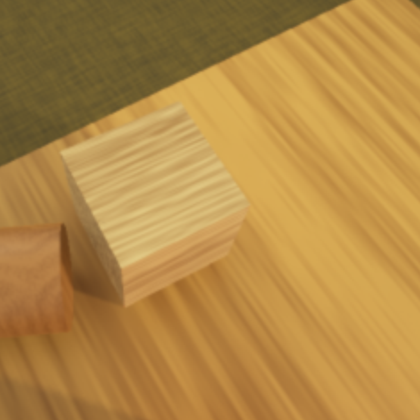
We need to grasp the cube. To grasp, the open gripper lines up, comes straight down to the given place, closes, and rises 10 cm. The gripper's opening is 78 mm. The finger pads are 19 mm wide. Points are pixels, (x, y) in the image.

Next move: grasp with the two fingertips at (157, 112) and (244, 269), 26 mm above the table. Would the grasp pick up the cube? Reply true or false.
true
